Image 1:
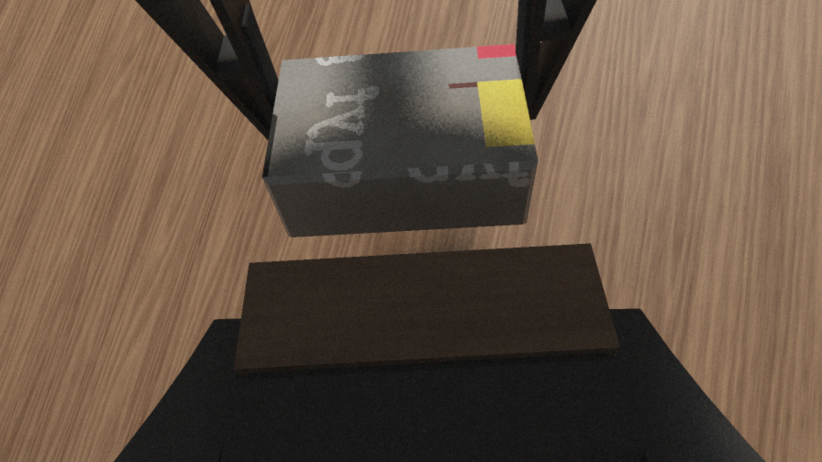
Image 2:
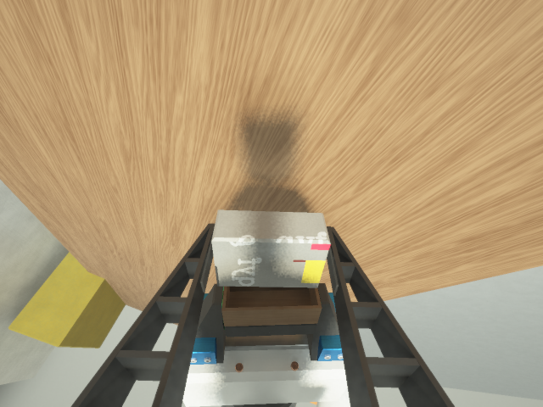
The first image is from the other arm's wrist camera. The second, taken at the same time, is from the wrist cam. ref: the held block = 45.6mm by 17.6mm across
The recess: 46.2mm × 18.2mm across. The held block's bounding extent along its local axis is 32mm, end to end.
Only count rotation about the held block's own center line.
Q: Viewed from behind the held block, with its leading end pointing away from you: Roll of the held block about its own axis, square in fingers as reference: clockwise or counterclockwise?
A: counterclockwise
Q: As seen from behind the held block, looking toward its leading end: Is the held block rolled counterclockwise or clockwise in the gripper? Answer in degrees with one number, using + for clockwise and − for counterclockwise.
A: -2.0
